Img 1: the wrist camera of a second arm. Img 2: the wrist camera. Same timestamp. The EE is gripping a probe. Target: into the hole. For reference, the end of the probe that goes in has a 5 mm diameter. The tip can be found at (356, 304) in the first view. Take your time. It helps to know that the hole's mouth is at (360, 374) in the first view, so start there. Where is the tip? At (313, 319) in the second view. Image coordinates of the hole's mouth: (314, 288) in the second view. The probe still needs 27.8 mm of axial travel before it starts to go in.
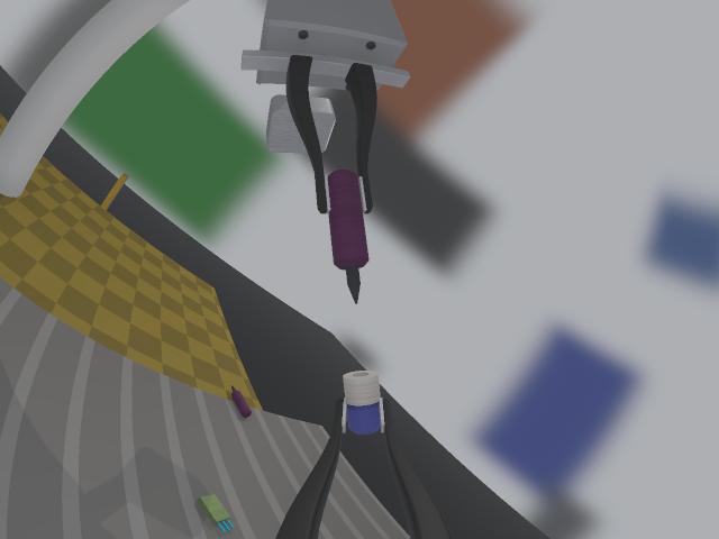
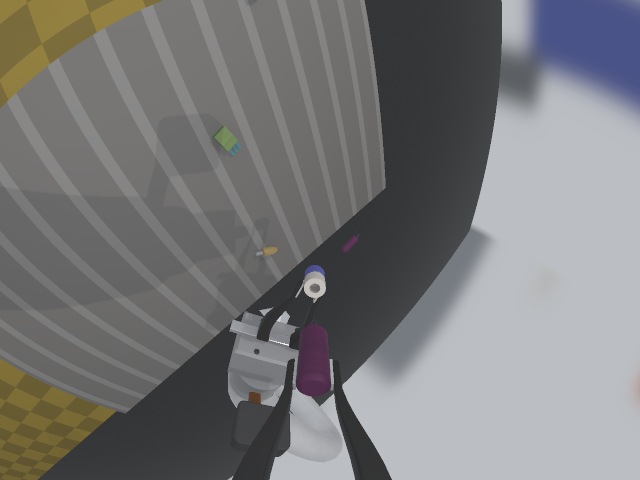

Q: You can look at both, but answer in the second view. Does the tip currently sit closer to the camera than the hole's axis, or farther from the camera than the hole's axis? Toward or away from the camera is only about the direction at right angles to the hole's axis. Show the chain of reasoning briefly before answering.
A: The second view: tip at (313, 319), hole at (314, 288)
The first view: tip at (356, 304), hole at (360, 374)
Let g be the gap along the axis, d the offset away from the second view's camera, and s the offset to the right in the second view
s ≈ -0.7 mm
In the second view it looks 17.0 mm out along the axis: 0.46 g + 0.89 d = 17.0
In the first view it looks 25.9 mm out along the axis: 0.97 g - 0.22 d + 0.08 s = 25.9
Solving: g = 27.8 mm, d = 4.7 mm
Answer: farther

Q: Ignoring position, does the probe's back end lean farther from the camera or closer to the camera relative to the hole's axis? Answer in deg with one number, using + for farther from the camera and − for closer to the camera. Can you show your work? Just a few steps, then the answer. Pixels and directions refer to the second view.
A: If it were straight, the probe would be seen about 34° from end-on
It's seen about 31° from end-on
Its back end leans 34 - 31 = 3° closer to the camera, so its tip points farther from the camera
Answer: -3
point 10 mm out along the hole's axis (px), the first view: (358, 349)
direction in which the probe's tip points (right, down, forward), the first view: [0.12, 0.98, -0.16]
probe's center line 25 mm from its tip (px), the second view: (313, 346)
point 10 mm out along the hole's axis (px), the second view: (314, 296)
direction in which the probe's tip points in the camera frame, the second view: [-0.01, -0.25, 0.97]
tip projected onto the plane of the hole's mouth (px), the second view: (313, 295)
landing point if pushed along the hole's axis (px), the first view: (363, 377)
